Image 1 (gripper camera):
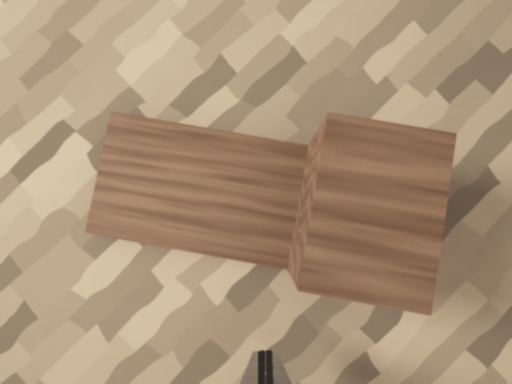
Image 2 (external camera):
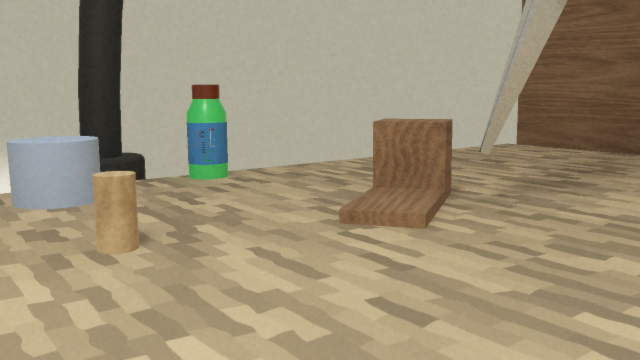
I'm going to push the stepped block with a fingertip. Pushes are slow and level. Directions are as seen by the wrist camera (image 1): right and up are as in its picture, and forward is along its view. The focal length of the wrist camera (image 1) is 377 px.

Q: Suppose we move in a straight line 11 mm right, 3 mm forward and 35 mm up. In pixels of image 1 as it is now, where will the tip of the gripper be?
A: [295, 262]

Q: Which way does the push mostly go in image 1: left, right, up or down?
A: up

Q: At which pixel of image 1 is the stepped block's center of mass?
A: [308, 206]

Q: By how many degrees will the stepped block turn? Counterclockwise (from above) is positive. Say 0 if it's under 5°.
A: 0
